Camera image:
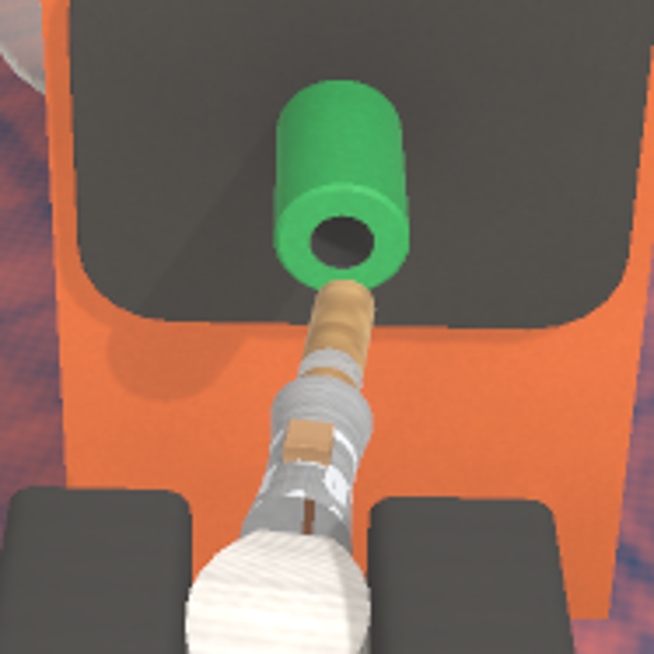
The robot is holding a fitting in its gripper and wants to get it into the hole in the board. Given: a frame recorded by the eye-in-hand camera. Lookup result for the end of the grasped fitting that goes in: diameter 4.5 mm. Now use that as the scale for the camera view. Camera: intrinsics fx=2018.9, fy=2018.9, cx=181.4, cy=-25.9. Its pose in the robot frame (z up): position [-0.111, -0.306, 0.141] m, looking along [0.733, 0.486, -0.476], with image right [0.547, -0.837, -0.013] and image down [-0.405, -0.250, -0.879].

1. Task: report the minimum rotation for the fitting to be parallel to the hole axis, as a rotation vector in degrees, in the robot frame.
[3, -6, 7]
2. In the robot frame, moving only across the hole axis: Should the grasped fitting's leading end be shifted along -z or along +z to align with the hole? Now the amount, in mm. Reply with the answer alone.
3.1 mm -z
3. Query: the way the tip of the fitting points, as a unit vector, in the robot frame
[0.92, 0.39, -0.12]
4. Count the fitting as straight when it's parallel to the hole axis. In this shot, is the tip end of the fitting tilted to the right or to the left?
It's tilted to the right.
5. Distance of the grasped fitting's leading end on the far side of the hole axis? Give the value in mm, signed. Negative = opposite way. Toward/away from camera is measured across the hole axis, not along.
-3.1
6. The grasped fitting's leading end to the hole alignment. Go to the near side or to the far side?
far side
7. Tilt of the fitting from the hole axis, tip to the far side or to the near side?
far side
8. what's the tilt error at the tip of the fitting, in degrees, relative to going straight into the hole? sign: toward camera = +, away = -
-7°
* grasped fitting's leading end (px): (345, 304)
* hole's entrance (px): (342, 242)
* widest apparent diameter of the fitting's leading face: 60 px
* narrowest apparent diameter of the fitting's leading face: 52 px
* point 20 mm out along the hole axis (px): (347, 408)
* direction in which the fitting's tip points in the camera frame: [0.18, -0.36, 0.91]
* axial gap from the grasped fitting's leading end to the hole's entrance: 12.0 mm
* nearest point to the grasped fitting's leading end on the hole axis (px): (345, 337)
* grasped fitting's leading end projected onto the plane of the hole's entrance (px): (342, 210)
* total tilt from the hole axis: 10 degrees
